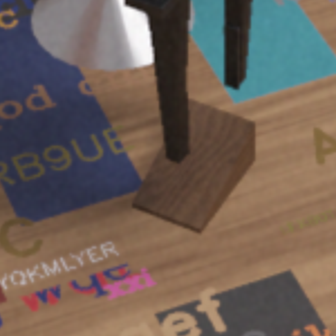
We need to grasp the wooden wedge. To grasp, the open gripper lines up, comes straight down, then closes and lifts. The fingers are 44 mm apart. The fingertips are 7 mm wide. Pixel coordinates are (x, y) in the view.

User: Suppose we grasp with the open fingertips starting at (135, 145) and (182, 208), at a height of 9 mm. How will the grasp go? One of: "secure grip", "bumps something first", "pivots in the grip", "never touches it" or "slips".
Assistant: slips
